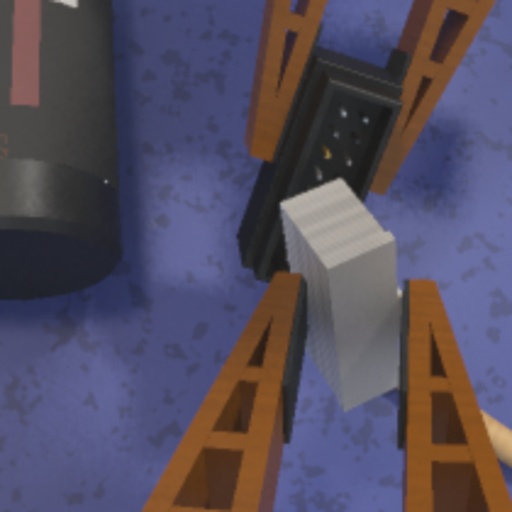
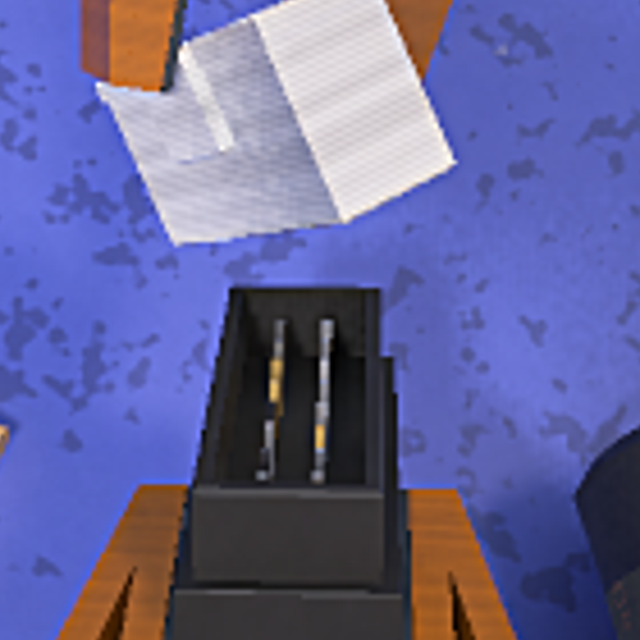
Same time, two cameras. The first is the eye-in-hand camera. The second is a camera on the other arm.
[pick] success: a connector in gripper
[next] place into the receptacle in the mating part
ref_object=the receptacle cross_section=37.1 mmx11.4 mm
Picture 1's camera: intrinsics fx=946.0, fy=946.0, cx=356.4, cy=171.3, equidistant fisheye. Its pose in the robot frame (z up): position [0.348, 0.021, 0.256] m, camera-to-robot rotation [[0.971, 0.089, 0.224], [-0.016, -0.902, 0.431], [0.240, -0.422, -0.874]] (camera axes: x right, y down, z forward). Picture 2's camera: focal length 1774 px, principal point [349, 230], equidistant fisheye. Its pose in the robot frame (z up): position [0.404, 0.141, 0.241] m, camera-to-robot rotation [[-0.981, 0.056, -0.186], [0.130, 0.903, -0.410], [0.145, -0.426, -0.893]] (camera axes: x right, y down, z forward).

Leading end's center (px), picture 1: [319, 266]
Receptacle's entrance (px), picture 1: [328, 194]
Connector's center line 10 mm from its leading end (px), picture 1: [346, 304]
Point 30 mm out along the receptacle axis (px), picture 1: [358, 263]
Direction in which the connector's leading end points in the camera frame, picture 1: [-0.48, -0.57, 0.66]
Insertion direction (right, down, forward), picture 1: [-0.18, -0.33, 0.93]
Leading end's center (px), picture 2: [302, 210]
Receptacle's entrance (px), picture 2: [297, 375]
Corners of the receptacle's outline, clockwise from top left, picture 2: [243, 288], [366, 291], [365, 484], [211, 481]
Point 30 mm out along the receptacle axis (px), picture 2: [299, 25]
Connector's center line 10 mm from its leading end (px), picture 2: [254, 104]
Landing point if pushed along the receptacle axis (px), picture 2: [301, 329]
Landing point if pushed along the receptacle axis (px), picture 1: [310, 240]
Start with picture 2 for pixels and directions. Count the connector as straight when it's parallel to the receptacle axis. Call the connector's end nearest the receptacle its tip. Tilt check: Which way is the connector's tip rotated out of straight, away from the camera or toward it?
The tip is rotated 13° toward the camera.
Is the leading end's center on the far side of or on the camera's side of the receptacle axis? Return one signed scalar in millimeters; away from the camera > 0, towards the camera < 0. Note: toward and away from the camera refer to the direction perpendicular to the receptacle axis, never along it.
9.5
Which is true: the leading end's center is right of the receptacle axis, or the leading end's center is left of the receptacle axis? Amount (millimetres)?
Right, 0.3 mm
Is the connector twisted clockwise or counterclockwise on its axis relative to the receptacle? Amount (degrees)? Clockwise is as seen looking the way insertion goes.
Counterclockwise, 32 degrees
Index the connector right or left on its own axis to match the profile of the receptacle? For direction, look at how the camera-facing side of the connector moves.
Left
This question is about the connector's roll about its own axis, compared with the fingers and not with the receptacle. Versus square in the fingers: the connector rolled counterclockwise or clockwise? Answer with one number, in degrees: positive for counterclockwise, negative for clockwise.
4
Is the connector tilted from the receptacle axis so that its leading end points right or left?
Right
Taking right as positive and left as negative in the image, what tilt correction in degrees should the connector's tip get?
-24°
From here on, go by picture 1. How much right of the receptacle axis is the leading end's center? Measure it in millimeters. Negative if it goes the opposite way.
-6.1
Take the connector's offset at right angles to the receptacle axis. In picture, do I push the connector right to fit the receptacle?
Yes
